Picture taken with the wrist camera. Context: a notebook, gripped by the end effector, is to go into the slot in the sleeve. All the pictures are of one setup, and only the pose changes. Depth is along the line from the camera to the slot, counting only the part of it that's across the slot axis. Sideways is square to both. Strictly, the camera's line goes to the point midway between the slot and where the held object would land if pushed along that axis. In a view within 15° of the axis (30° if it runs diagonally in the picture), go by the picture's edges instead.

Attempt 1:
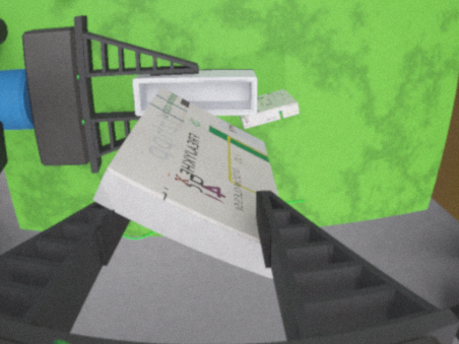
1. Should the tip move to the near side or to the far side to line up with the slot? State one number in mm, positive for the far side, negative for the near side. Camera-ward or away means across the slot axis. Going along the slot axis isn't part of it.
-10
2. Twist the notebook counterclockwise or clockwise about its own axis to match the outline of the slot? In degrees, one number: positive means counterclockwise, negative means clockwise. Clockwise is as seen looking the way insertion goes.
+31
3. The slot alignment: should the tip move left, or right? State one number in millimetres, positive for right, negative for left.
-13
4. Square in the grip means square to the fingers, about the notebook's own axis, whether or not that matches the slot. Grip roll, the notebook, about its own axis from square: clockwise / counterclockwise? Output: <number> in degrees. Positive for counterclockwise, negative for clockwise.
-31
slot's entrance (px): [194, 97]

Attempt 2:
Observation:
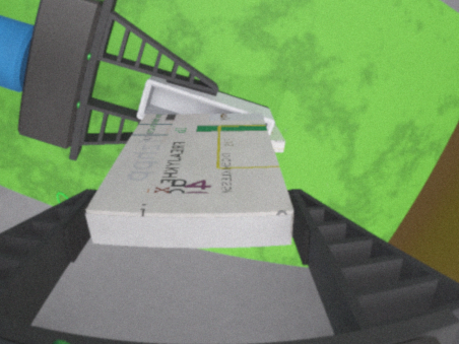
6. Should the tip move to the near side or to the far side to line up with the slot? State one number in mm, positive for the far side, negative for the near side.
-4
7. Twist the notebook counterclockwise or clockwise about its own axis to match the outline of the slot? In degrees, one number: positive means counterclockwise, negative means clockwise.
-19
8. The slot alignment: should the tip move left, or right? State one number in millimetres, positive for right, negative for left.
+1
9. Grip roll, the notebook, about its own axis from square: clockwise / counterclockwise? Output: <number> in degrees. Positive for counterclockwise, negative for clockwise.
0
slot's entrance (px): [205, 119]

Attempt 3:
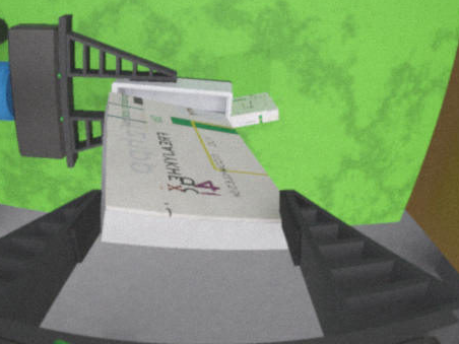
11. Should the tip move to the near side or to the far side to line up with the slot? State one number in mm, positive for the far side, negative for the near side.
+5
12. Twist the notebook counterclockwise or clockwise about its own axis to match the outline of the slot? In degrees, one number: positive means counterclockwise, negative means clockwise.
+13
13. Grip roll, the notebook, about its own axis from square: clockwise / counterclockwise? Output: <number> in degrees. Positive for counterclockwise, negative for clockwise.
-19
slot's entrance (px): [170, 106]

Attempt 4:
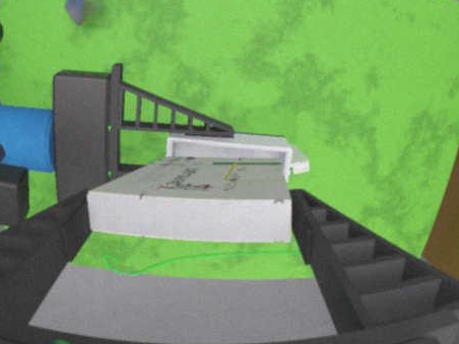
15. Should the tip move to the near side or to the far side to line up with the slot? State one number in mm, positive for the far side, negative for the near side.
-1
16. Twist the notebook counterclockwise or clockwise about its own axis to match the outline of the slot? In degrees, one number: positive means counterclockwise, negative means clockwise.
-7
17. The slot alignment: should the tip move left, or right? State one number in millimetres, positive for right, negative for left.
+4
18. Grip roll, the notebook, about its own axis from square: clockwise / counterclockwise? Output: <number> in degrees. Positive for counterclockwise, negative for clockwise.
-1
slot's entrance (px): [228, 161]

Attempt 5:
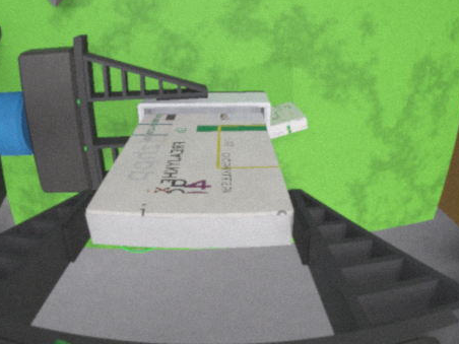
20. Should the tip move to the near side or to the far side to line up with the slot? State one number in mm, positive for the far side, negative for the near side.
0
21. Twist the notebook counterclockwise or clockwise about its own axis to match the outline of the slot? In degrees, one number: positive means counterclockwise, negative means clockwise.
0
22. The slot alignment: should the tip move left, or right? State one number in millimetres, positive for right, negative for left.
0
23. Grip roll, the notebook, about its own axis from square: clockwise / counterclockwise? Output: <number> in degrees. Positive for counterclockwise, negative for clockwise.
0
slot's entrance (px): [203, 123]

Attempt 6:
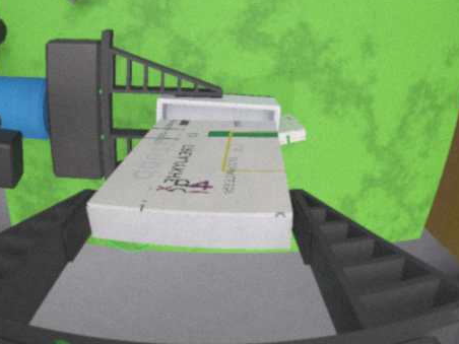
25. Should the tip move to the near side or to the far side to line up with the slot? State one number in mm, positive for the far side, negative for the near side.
-1
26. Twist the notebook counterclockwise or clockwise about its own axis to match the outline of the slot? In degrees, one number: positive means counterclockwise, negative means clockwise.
-5
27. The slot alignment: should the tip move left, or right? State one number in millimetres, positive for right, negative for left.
0
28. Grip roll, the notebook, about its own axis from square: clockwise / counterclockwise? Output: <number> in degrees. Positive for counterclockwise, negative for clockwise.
0
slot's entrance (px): [217, 121]
